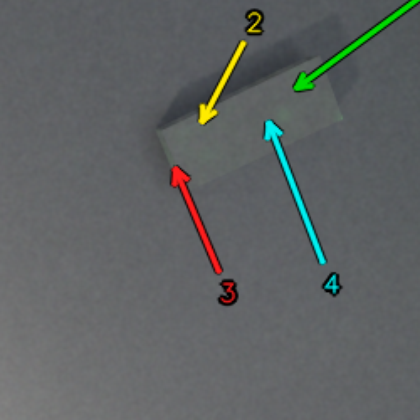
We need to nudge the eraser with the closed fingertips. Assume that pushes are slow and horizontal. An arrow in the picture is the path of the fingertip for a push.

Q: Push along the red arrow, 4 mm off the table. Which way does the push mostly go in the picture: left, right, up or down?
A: up

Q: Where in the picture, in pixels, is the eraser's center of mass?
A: [246, 124]

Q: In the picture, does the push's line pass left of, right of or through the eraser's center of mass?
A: Left of it

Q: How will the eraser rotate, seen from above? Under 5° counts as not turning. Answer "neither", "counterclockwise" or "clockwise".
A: clockwise
